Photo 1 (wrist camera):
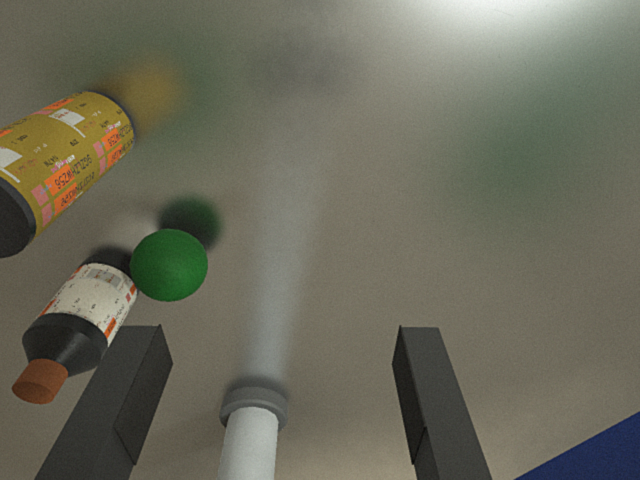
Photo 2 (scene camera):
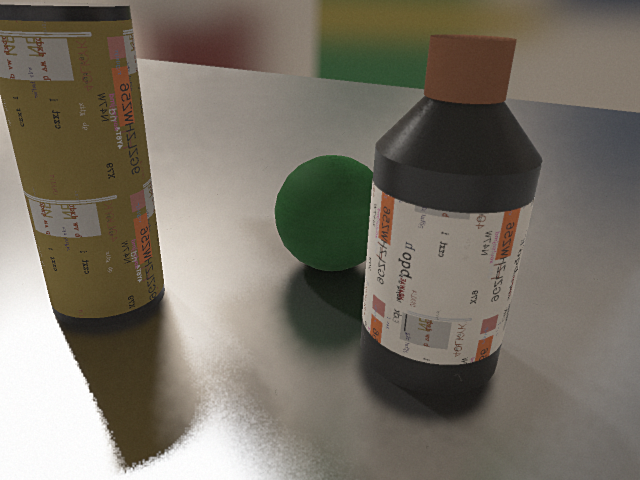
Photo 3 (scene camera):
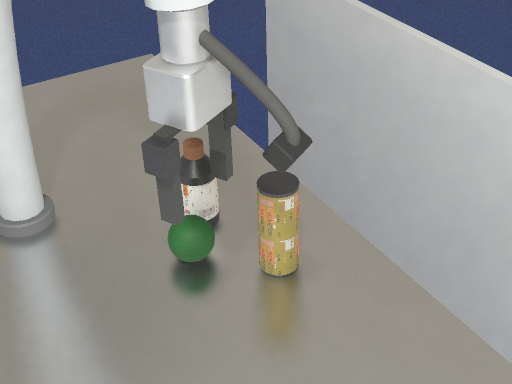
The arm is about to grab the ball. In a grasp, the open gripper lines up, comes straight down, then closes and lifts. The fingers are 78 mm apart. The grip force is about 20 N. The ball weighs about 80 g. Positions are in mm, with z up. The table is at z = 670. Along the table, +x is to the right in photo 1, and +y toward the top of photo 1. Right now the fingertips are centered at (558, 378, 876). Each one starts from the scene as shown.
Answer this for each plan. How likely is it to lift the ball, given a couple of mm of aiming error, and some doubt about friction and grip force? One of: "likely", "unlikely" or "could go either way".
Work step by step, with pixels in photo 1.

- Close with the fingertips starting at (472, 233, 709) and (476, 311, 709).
Open fingertips: (211, 305) and (200, 235)
Their height above the table: 39 mm
Way in: clear.
The fingers overlap it by 15 mm from their tips.
They meet a corner or a slope.
That's too steep for friction to hold.
Answer: unlikely

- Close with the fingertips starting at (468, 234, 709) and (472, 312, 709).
Open fingertips: (206, 305) and (194, 234)
Their height above the table: 39 mm
Way in: clear.
The fingers overlap it by 18 mm from their tips.
They meet a corner or a slope.
That's too steep for friction to hold.
Answer: unlikely
